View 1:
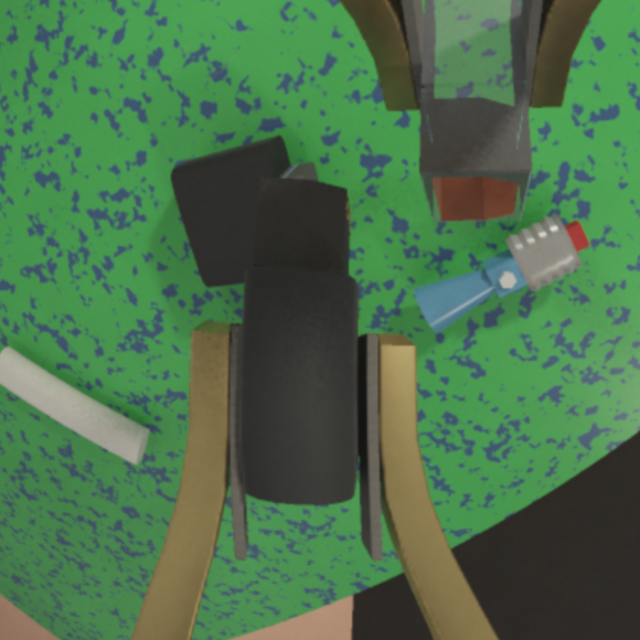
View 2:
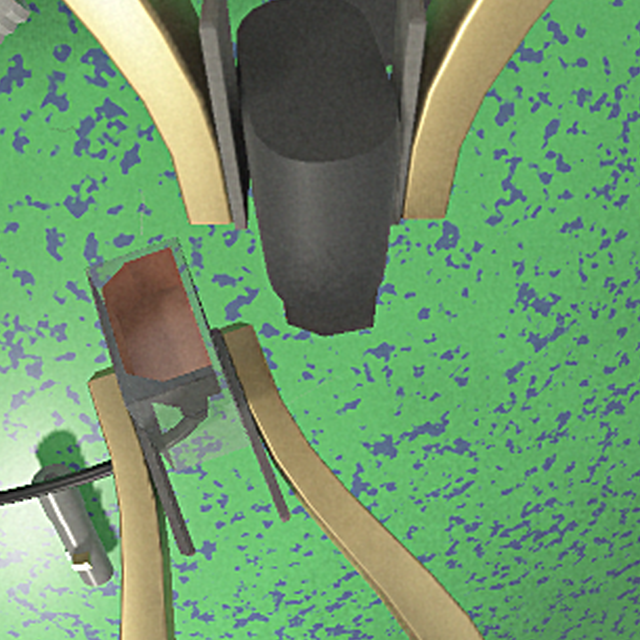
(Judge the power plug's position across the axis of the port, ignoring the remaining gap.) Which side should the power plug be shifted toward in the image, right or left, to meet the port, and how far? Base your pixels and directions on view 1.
Right, 29.9 mm
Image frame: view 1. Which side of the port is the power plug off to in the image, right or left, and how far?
Left, 29.9 mm
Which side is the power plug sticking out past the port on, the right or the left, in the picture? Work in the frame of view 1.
left
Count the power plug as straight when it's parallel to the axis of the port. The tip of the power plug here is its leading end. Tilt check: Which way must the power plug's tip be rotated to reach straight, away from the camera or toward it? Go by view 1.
The tip must be rotated 2° away from the camera.
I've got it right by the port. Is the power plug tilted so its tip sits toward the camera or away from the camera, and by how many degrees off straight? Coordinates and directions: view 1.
Tip toward the camera, 2°
